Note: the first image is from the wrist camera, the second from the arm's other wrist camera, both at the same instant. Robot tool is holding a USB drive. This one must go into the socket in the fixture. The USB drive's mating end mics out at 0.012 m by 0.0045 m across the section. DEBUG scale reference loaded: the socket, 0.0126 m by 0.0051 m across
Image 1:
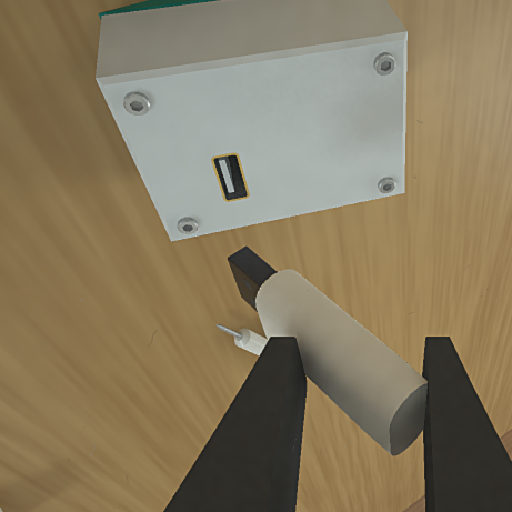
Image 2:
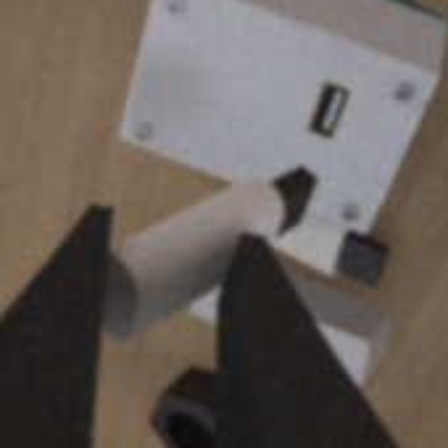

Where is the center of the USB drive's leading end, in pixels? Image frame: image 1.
(243, 272)
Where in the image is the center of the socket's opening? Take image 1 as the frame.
(231, 178)
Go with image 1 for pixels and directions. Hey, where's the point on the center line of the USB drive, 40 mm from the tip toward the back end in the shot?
(387, 399)
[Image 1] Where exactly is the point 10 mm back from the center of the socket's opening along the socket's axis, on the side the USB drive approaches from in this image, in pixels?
(235, 206)
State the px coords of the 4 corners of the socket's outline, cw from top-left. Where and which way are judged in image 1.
(212, 158), (236, 154), (247, 196), (226, 200)
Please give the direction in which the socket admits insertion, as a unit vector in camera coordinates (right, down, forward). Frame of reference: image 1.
[-0.29, -0.73, 0.62]
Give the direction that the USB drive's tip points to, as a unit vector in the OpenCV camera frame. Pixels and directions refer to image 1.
[-0.71, -0.51, 0.48]
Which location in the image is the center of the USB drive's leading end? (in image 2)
(301, 194)
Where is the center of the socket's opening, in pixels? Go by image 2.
(328, 111)
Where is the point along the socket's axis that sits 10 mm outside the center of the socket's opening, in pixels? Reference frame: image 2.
(319, 135)
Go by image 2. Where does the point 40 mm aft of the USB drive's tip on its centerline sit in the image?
(139, 284)
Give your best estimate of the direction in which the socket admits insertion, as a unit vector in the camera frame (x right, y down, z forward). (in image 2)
[0.28, -0.56, 0.78]
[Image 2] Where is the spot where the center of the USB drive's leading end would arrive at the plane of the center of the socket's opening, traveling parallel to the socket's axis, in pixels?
(330, 114)
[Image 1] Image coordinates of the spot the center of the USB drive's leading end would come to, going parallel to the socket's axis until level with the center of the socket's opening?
(228, 176)
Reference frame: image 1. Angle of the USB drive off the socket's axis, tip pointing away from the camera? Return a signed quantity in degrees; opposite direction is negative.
5.5
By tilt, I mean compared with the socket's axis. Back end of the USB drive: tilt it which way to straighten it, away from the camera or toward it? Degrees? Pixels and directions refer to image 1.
Away from the camera, 5.5°
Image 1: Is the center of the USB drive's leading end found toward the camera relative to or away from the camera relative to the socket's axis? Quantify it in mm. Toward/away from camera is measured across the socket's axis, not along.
Toward, 0.5 mm
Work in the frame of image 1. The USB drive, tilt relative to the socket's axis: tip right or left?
Left
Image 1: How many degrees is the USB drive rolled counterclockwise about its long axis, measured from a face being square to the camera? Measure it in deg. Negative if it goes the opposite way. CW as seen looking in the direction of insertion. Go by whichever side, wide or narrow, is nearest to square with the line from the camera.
-19.9
